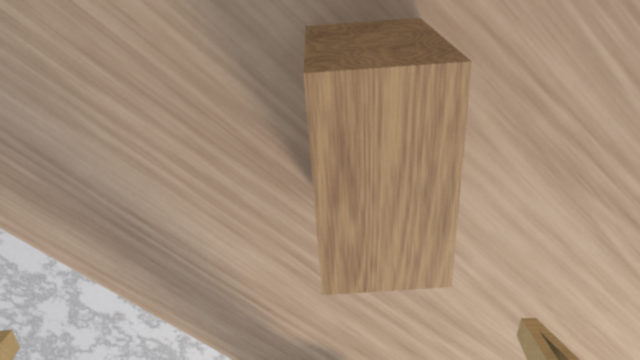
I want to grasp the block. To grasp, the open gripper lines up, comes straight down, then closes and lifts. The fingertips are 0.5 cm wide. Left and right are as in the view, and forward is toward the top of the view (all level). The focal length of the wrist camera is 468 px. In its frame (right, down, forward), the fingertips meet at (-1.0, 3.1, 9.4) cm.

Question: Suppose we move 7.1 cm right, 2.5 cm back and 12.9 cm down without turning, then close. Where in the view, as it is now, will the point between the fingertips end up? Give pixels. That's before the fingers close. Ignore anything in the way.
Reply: (444, 160)

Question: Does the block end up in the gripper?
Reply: No.

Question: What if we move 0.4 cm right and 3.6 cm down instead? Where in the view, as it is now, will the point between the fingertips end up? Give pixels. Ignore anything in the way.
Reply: (294, 230)

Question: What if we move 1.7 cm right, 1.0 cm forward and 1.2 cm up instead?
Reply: (360, 343)
